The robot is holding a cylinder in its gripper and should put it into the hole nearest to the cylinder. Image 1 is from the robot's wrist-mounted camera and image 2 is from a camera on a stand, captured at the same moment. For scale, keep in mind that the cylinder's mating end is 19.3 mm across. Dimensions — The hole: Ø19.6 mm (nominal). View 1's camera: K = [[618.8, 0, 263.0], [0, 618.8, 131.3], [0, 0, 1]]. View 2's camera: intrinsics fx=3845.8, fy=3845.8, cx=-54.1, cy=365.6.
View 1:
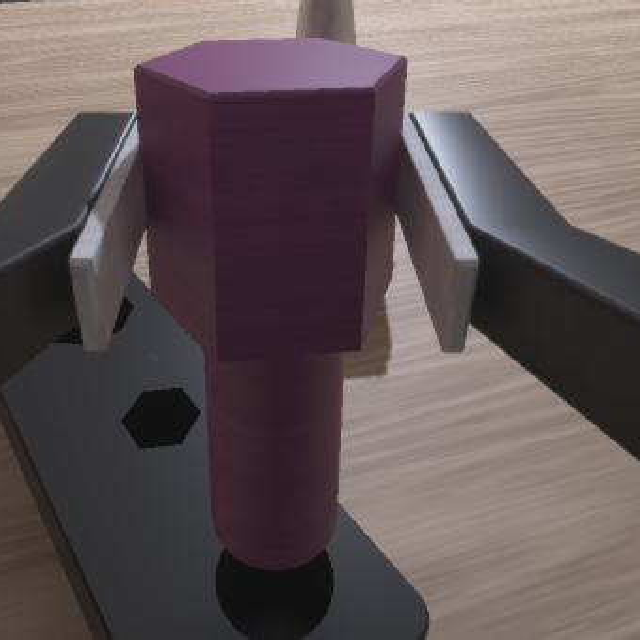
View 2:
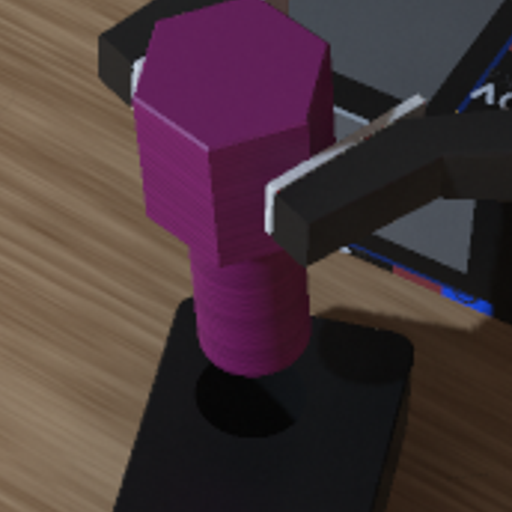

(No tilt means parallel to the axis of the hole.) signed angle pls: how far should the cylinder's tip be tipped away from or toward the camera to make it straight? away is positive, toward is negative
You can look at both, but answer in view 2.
-4°
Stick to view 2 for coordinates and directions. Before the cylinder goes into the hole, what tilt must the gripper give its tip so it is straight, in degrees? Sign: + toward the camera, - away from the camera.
+4°
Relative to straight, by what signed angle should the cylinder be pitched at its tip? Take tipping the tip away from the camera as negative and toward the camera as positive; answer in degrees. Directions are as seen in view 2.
+4°
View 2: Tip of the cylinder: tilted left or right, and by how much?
Right by 5°
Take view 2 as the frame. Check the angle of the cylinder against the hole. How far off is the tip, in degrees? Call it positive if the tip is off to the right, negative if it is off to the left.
+5°
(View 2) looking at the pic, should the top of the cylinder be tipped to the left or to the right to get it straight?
right
